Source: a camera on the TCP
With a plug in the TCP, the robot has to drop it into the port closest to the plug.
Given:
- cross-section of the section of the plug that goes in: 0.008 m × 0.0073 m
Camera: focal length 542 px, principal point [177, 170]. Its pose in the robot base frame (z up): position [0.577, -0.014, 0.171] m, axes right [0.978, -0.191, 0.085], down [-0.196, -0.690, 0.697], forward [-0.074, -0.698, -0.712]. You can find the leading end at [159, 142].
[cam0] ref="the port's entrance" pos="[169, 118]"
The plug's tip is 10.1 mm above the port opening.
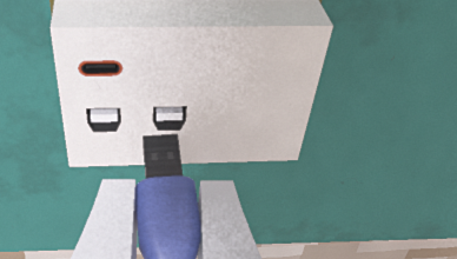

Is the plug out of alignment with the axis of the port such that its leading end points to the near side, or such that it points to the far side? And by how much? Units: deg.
18 degrees to the near side

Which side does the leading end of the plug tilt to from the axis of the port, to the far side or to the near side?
near side

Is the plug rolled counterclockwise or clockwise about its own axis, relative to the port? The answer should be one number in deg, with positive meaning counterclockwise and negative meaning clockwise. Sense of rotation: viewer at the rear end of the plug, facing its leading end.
+1

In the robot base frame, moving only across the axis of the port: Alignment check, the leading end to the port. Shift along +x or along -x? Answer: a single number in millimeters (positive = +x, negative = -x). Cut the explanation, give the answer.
+2.7

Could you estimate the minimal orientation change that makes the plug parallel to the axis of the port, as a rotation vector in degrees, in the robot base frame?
[-18, 2, 0]

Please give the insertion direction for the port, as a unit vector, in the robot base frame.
[0.00, 0.00, -1.00]

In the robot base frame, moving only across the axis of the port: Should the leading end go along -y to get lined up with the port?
yes

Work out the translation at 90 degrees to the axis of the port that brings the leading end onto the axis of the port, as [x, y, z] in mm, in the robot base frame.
[2.7, -1.9, 0.0]

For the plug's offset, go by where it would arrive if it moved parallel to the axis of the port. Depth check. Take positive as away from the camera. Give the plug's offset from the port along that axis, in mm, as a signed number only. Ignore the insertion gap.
-1.6

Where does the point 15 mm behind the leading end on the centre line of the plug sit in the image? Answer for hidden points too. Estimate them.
[165, 201]

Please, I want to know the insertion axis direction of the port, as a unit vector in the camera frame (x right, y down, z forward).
[-0.09, -0.70, 0.71]

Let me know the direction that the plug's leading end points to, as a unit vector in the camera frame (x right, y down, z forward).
[-0.10, -0.88, 0.47]

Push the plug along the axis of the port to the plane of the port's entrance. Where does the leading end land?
[157, 115]

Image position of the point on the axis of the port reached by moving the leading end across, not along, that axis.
[172, 146]

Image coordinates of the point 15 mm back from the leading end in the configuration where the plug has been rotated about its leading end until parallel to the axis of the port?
[164, 189]
